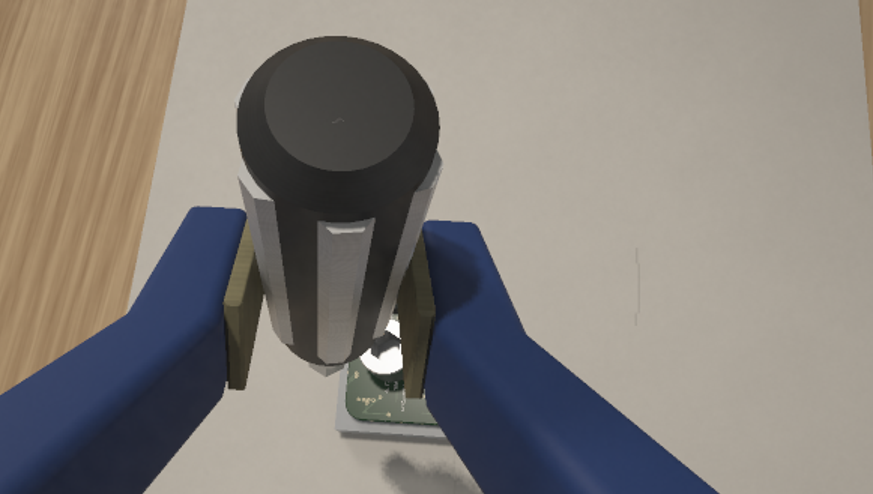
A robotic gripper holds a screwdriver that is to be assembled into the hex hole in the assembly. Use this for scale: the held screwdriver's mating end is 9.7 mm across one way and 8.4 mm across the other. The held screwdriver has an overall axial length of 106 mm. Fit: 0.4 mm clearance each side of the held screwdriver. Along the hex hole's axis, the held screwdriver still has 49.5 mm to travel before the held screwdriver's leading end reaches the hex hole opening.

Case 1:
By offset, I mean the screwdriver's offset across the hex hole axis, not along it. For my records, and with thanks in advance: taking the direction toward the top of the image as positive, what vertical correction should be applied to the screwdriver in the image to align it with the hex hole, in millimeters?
+13.9 mm
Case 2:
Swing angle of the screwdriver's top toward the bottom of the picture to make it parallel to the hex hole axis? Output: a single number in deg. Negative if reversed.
1
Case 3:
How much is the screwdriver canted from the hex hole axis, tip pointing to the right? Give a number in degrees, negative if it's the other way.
-16
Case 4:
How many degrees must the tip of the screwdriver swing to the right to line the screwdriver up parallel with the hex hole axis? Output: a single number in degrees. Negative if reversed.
16
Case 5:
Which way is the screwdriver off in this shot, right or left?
It's off to the left.
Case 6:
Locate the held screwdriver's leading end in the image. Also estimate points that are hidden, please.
[326, 358]
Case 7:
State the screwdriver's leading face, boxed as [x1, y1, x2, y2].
[311, 342, 342, 374]
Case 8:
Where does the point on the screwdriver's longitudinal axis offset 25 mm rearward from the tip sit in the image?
[328, 330]
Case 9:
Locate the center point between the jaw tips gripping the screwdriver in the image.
[333, 255]
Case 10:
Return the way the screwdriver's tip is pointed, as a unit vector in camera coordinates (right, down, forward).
[-0.06, 0.29, 0.95]
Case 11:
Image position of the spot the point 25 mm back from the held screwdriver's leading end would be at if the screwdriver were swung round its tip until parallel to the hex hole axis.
[295, 333]
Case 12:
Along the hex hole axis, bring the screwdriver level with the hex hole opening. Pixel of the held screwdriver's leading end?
[368, 391]
